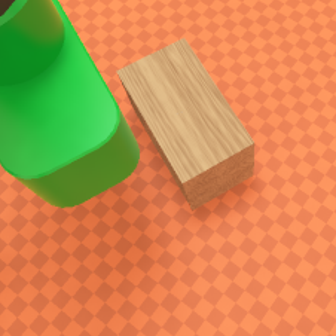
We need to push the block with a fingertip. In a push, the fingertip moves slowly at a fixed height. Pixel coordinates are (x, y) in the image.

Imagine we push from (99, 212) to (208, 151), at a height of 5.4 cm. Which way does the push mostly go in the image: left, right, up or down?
right

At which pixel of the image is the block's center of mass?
(188, 126)

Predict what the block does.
It slides, and turns counterclockwise by about 30° (seen from above).
